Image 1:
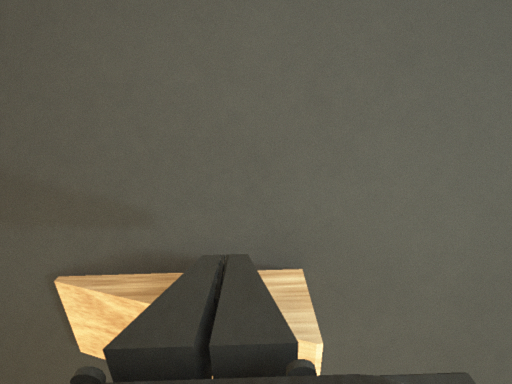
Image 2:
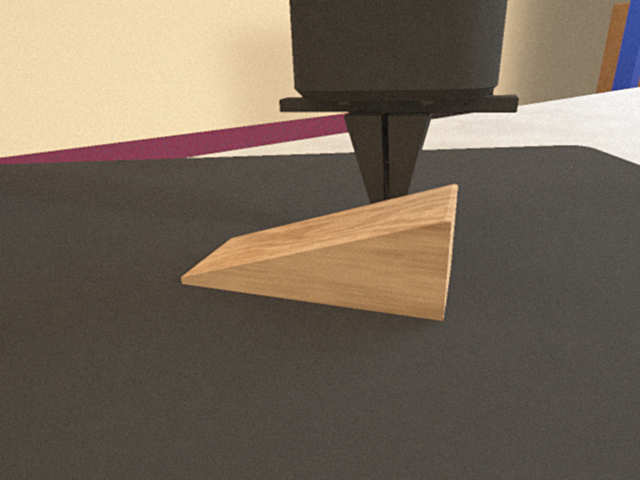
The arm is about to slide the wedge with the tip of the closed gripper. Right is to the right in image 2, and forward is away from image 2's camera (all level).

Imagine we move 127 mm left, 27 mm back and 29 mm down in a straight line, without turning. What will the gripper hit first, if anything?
The wedge
